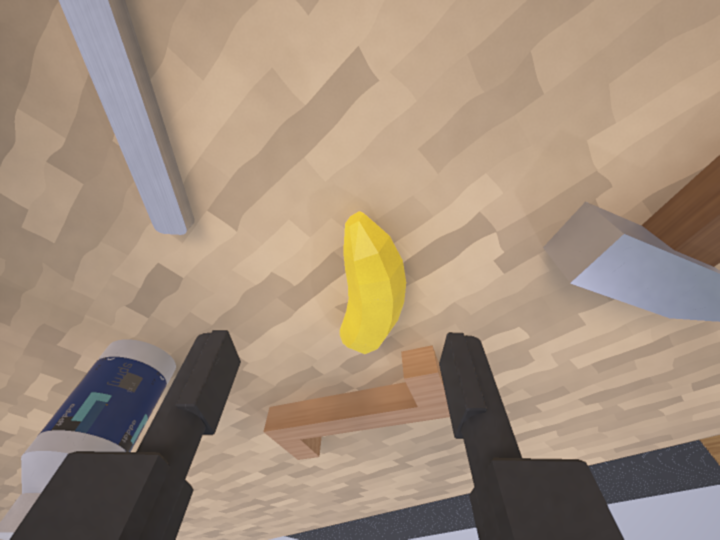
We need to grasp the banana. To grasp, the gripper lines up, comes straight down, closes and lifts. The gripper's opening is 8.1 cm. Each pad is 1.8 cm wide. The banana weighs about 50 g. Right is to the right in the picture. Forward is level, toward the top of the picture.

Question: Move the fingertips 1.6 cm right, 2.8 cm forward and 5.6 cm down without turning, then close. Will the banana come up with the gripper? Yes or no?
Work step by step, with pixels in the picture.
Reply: Open fingertips: [292, 213] and [463, 214]
Their height above the table: 1.3 cm
Way in: clear.
The fingers overlap it by 0.1 cm from their tips.
They only catch its edge, so the first finger pushes it aside.
Answer: No
